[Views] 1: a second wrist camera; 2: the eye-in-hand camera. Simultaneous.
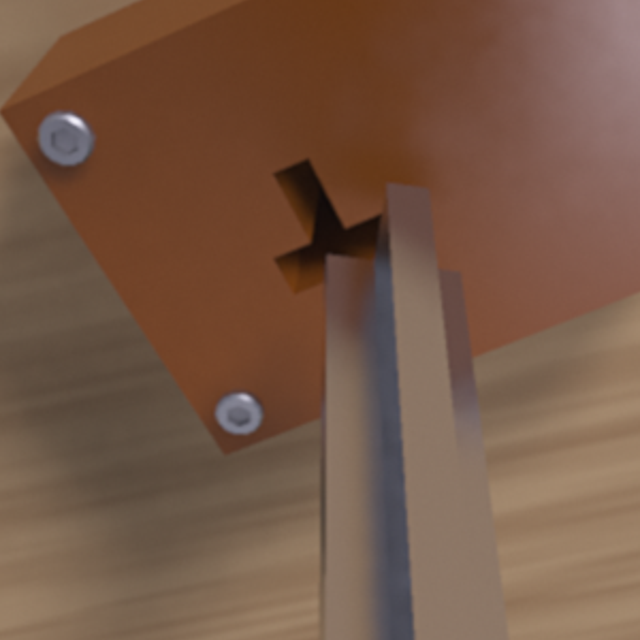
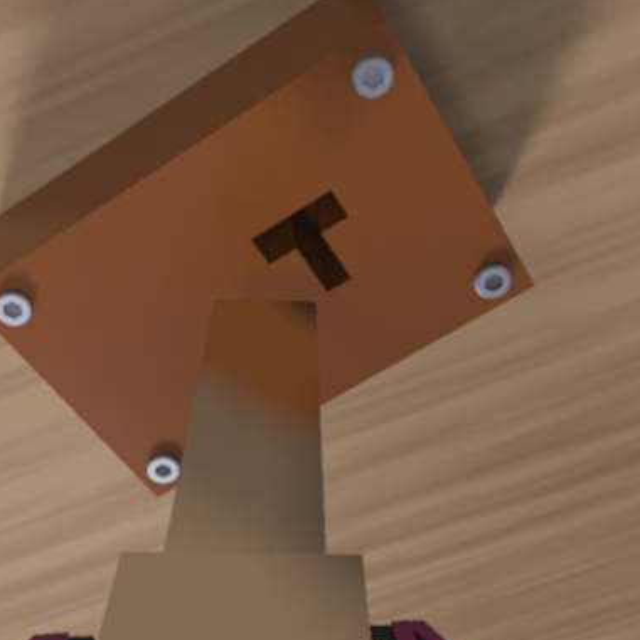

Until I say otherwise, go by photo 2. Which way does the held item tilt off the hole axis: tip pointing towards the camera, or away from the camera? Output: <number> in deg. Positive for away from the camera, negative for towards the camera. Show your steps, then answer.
Tip at (265, 346)
50 mm back along its center line: (251, 534)
If it were straight, that would be at (286, 582)
The difference has a component of 49.0 px towards the camera
At about 6.95 px/mm, that's 49.0 / 6.95 = 7.1 mm
Its back end leans asin(7.1 / 50) = 8° that way, so its tip points away from the camera
=> 8
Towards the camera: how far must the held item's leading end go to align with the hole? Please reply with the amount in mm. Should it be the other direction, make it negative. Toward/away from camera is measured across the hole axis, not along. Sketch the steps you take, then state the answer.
Photo 2: tip at (265, 346), hole at (315, 250)
Photo 1: tip at (397, 245), hole at (319, 220)
Let g be the gap along the axis, d the offset away from photo 2's camera, and s the offset to the right in photo 2
s ≈ -9.7 mm
In photo 2 it looks 12.3 mm out along the axis: 0.44 g + 0.9 d + 0.06 s = 12.3
In photo 1 it looks 0.9 mm out along the axis: 0.39 g - 0.91 d + 0.17 s = 0.9
Solving: g = 18.7 mm, d = 5.2 mm
=> 5.2
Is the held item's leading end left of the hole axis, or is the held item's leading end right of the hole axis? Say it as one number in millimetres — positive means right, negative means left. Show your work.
Tip at (265, 346), hole at (315, 250)
Gap along the axis ≈ 18.7 mm
Pushed straight in, it lands at (260, 287)
Its miss has a component of 60.1 px left
Scale that way ≈ 6.22 px/mm
Offset = 60.1 / 6.22 = 9.7 mm
=> -9.7
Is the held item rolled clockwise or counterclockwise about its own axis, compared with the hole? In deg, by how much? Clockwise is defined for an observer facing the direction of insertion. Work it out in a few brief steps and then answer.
Across its tip, its midline runs from (215, 346) to (314, 347)
Matched to the hole, that would run from (224, 371) to (307, 322)
So it's rolled about 34° clockwise
=> 34 degrees clockwise
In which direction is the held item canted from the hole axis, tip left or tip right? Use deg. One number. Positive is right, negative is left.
3
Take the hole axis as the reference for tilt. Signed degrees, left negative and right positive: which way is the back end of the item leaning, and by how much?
-3°
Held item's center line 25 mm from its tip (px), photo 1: (407, 388)
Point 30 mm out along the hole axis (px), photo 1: (300, 335)
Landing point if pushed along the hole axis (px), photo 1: (400, 182)
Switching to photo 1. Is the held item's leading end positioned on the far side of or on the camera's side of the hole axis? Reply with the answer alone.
Camera's side
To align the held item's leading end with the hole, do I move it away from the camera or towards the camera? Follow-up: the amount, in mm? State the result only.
6.3 mm away
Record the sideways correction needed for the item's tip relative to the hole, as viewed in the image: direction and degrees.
Right, 4°
